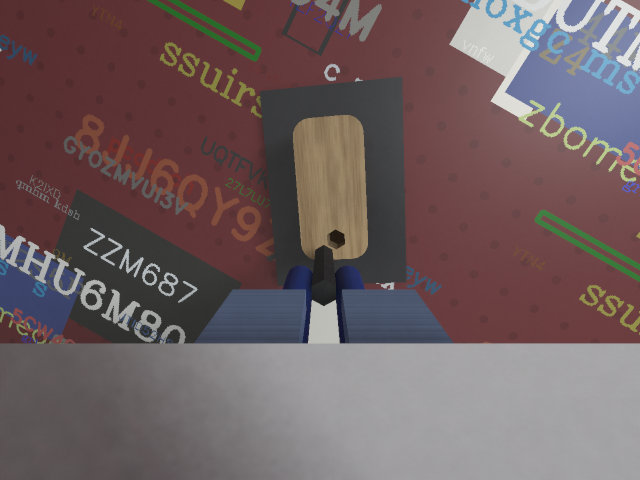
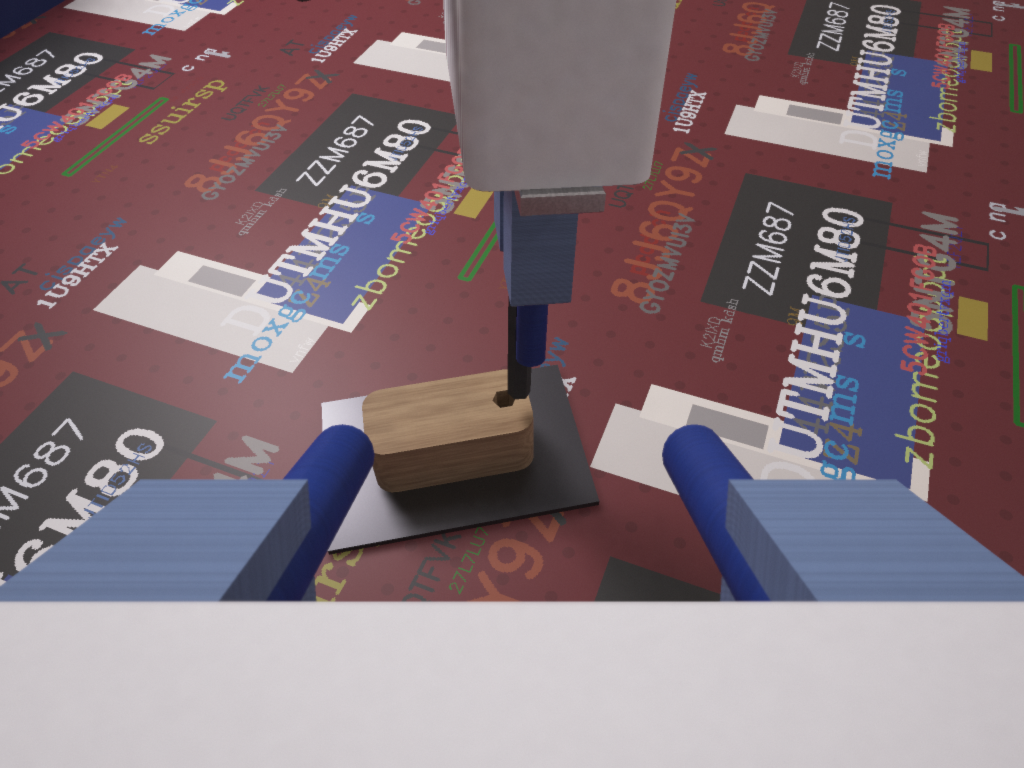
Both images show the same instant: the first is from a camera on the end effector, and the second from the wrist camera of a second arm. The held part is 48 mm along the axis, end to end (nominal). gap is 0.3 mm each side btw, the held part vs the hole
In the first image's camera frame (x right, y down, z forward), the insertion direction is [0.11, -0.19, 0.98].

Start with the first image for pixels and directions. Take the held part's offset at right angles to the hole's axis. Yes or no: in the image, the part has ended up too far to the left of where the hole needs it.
Yes
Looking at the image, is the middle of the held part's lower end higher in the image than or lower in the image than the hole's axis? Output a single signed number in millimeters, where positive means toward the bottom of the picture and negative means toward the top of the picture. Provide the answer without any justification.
+5.6
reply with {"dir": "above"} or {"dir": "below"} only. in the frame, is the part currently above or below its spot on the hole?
{"dir": "below"}
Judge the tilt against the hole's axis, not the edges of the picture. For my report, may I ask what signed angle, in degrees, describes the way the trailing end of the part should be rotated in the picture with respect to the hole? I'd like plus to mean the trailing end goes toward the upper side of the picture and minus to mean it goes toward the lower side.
+3°
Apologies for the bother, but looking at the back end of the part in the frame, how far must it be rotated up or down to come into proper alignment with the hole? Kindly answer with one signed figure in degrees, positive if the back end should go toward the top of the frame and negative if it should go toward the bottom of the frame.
+3°
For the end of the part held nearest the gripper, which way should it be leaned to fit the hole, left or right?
left
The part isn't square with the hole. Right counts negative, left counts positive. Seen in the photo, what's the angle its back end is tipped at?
-6°
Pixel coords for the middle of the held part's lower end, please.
(323, 254)
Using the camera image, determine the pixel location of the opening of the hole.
(335, 239)
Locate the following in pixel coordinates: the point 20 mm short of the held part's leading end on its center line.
(323, 267)
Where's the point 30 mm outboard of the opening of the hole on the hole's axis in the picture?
(330, 251)
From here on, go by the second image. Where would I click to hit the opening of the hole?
(504, 398)
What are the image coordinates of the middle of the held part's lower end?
(518, 392)
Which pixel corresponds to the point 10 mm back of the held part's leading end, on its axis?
(519, 373)
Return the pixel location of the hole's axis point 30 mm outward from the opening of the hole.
(501, 349)
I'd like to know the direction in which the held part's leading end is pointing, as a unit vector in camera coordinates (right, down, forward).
[-0.02, 0.72, 0.69]
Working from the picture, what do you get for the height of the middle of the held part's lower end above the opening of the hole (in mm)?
9.4 mm
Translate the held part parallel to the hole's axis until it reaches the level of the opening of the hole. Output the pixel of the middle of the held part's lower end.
(519, 406)
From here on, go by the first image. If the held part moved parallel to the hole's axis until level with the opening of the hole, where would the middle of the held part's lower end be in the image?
(325, 250)
